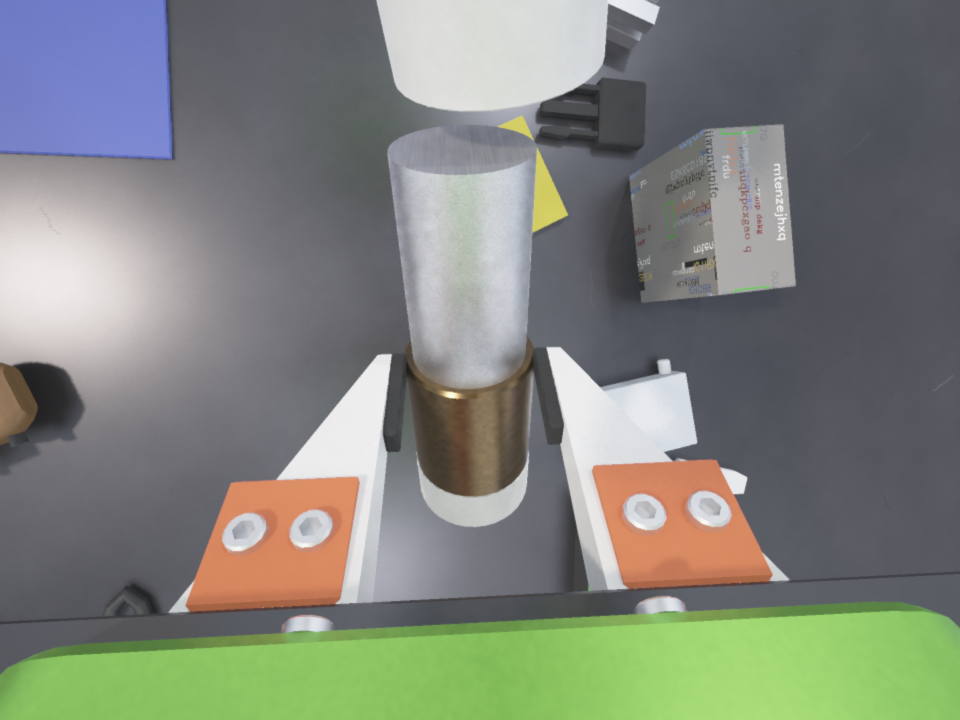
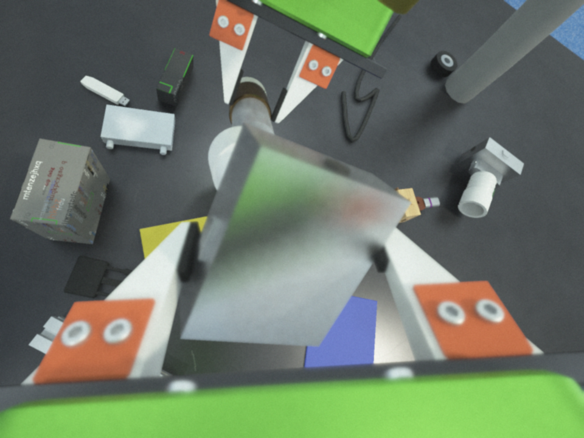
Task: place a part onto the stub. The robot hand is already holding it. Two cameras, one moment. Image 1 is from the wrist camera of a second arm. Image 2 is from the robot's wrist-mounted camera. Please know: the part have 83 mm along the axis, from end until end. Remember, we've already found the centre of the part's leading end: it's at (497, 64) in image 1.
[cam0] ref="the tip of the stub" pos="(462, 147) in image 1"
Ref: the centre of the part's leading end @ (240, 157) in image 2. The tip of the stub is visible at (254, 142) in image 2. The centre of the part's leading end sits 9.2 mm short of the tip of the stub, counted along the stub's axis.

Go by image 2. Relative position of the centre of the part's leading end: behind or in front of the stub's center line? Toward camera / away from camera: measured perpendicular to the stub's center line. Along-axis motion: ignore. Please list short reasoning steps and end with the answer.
Image 2: leading end at (240, 157), stub at (254, 142)
Image 1: leading end at (497, 64), stub at (462, 147)
Let g be the gap along the axis, d the offset away from image 2's camera, and s the offset to the right in image 2
s ≈ -7.2 mm
In image 2 it looks 5.9 mm out along the axis: 0.4 g + 0.92 d + 0.05 s = 5.9
In image 1 it looks 10.5 mm out along the axis: 0.95 g + 0.28 d - 0.13 s = 10.5
Solving: g = 9.2 mm, d = 2.8 mm
=> behind
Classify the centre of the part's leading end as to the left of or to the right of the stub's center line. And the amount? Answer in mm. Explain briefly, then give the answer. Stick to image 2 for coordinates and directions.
Leading end at (240, 157), stub at (254, 142)
Gap along the axis ≈ 9.2 mm
Pushed straight on, it lands at (239, 148)
Its miss has a component of 14.8 px to the left
Scale that way ≈ 2.07 px/mm
Offset = 14.8 / 2.07 = 7.1 mm
=> 7.1 mm left
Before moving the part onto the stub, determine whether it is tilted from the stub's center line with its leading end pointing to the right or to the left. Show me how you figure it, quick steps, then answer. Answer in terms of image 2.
Leading end at (240, 157)
50 mm back along its center line: (265, 207)
If it were straight, that would be at (242, 222)
The difference has a component of 23.7 px to the right
At about 3.0 px/mm, that's 23.7 / 3.0 = 7.9 mm
Its tail end leans asin(7.9 / 50) = 9° that way, so its leading end points to the left
=> left
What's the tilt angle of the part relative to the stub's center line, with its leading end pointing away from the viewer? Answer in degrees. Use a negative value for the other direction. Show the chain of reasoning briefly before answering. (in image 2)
Leading end at (240, 157)
50 mm back along its center line: (265, 207)
If it were straight, that would be at (242, 222)
The difference has a component of 11.8 px toward the viewer
At about 2.4 px/mm, that's 11.8 / 2.4 = 4.9 mm
Its tail end leans asin(4.9 / 50) = 6° that way, so its leading end points away from the viewer
=> 6
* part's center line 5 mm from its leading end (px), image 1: (494, 24)
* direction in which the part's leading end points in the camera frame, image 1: [0.11, 0.65, 0.75]
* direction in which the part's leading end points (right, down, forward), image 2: [-0.30, -0.48, 0.82]
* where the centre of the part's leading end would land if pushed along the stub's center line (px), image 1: (496, 133)
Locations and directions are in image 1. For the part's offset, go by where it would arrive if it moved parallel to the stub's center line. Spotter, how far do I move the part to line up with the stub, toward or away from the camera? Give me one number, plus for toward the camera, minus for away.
+5.8 mm
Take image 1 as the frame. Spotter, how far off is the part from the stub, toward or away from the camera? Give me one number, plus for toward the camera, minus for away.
-5.8 mm
